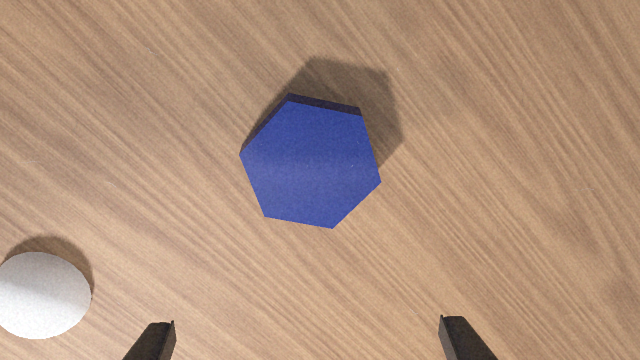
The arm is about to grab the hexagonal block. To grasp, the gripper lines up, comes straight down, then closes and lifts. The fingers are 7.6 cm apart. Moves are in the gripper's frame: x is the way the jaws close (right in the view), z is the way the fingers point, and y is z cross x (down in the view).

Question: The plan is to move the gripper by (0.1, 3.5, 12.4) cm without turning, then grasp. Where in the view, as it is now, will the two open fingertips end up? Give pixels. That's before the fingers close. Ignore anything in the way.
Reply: (239, 223) and (379, 220)

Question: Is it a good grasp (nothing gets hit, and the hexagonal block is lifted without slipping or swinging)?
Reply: No

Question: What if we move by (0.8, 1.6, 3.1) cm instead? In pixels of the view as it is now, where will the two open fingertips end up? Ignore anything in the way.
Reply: (224, 305) and (436, 300)

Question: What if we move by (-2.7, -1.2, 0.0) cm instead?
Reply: (69, 296) and (346, 291)

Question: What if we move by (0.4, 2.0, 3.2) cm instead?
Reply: (214, 314) and (423, 309)
